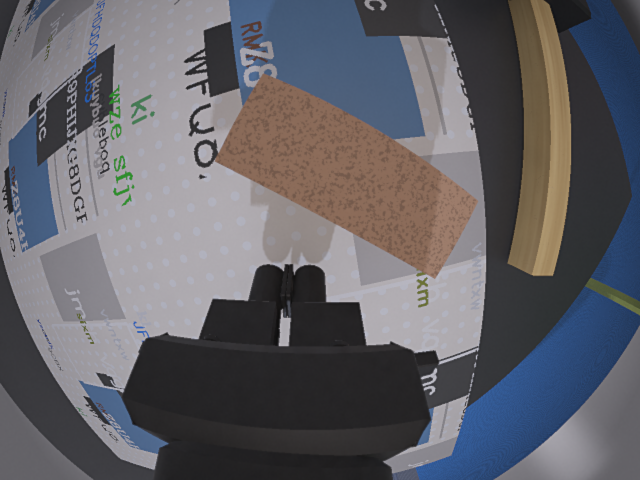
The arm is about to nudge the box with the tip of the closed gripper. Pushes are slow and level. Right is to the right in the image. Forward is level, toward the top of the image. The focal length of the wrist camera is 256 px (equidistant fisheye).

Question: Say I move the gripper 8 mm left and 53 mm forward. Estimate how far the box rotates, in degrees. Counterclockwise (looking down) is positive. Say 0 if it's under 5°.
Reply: -13

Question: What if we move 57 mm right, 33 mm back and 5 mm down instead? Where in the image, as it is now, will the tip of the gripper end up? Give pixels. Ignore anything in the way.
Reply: (400, 328)

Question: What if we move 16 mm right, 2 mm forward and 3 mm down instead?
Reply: (325, 268)
